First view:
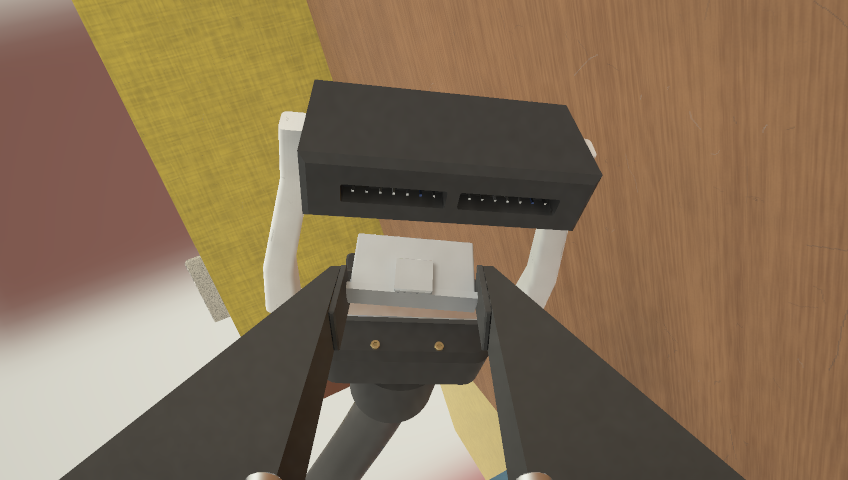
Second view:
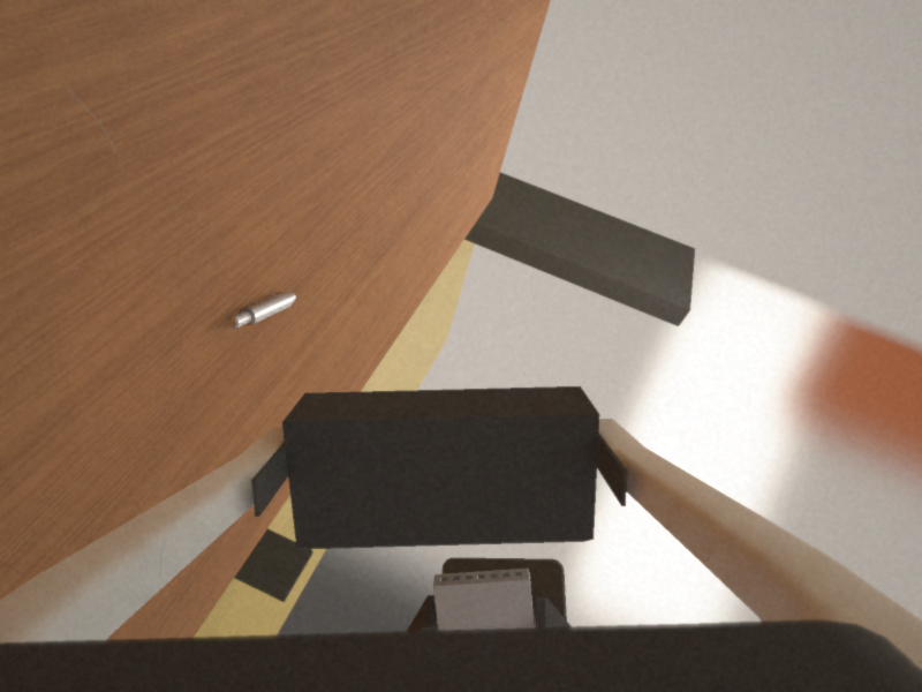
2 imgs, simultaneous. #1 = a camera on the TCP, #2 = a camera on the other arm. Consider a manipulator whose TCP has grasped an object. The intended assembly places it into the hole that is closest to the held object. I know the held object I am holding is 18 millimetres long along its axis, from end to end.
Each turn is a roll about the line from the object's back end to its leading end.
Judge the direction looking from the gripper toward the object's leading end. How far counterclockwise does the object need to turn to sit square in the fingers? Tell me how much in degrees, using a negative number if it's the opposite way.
5.1
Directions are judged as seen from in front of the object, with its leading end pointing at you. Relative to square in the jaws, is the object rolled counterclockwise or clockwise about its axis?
Counterclockwise
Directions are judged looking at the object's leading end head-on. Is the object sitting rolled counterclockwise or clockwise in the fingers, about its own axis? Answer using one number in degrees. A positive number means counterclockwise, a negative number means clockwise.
5.1
